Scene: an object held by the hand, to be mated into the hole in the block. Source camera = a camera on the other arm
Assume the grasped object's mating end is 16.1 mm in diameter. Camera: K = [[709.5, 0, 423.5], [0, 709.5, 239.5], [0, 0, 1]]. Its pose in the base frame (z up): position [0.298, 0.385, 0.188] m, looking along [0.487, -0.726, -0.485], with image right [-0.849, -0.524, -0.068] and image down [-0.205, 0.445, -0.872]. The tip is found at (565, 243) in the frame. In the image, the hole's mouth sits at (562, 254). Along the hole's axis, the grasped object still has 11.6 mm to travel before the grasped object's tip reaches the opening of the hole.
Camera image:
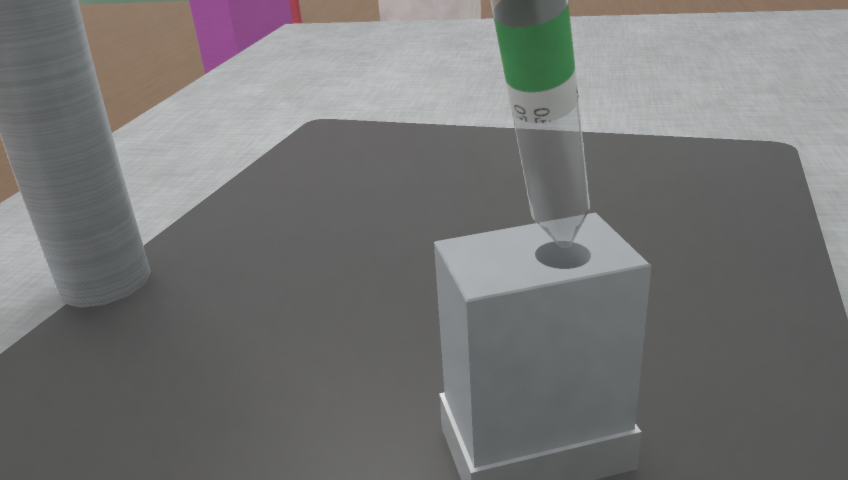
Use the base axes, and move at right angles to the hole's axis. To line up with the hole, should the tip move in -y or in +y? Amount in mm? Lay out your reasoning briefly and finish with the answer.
Move right ≈ -0.6 mm, along [-0.93, -0.36, 0.00]
Move away from the camera ≈ 13.1 mm, along [0.36, -0.93, 0.00]
y: -0.6 × -0.36 + 13.1 × -0.93 = -12.0 mm
Final answer: -y, 12.0 mm
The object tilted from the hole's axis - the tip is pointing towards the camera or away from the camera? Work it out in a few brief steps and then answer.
If it were straight, the object would be seen about 61° from end-on
It's seen about 43° from end-on
Its tail end leans 61 - 43 = 18° towards the camera, so its tip points away from the camera
Final answer: Away
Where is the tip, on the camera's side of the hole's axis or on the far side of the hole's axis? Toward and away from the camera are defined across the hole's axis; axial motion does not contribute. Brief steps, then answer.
Tip at (565, 243), hole at (562, 254)
Gap along the axis ≈ 11.6 mm
Pushed straight in, it lands at (564, 276)
Its miss has a component of 22.3 px towards the camera
Scale that way ≈ 1.7 px/mm
Offset = 22.3 / 1.7 = 13.1 mm
Final answer: Camera's side
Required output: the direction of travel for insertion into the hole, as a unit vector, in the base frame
[0.00, 0.00, -1.00]
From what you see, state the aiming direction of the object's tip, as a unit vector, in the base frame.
[0.00, -0.33, -0.94]
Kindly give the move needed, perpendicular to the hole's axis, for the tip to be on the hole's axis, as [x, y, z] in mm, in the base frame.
[5.3, -12.1, 0.0]
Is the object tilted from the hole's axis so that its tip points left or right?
Right
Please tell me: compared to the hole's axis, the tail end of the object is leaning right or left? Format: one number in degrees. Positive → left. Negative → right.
7
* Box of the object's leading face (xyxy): [558, 237, 572, 248]
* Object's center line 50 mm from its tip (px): (544, 103)
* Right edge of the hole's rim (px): (591, 255)
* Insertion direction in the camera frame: [0.07, 0.87, 0.48]
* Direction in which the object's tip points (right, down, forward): [0.24, 0.67, 0.70]
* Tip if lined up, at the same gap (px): (563, 221)
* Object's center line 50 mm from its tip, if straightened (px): (570, 72)
